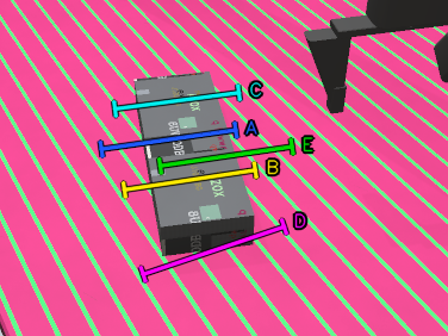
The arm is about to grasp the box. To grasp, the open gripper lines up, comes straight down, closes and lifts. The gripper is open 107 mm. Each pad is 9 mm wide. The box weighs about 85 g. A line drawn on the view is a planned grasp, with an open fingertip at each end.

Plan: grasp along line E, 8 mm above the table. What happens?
A finger hits the box on the way in.
